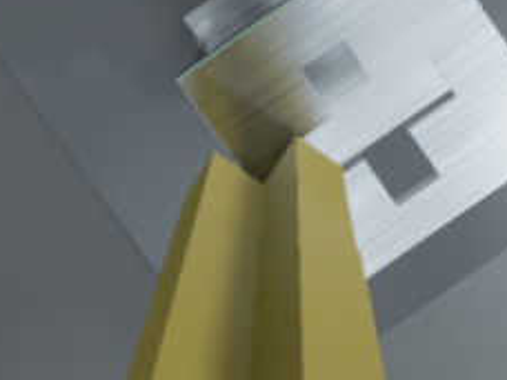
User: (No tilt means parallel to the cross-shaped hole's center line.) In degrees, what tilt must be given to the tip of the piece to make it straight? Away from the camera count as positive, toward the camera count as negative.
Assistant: -5.9°
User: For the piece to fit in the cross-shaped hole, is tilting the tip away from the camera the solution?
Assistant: No
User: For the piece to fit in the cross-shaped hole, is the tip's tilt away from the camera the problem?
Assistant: Yes
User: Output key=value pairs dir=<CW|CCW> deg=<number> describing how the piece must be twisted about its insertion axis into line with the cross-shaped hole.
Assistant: dir=CW deg=22.1
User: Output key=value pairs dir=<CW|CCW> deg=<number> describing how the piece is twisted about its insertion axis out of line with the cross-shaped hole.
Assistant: dir=CCW deg=22.1
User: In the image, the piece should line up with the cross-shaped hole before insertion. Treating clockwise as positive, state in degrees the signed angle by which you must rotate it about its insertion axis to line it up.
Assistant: +22.1°
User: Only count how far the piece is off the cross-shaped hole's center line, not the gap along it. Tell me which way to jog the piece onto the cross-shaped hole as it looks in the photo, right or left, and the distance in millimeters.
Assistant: Right, 24.2 millimeters
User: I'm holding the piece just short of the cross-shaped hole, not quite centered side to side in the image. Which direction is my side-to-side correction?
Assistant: Rightward.
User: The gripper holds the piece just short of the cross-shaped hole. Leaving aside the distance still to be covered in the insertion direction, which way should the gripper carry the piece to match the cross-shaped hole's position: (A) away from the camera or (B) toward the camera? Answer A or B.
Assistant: B
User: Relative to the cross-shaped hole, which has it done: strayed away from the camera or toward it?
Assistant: away
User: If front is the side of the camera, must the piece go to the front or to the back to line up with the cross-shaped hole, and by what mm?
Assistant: To the front, 11.7 mm.
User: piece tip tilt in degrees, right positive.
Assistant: 3.9
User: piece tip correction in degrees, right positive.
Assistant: -3.9
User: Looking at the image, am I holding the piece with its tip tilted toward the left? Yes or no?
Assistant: No
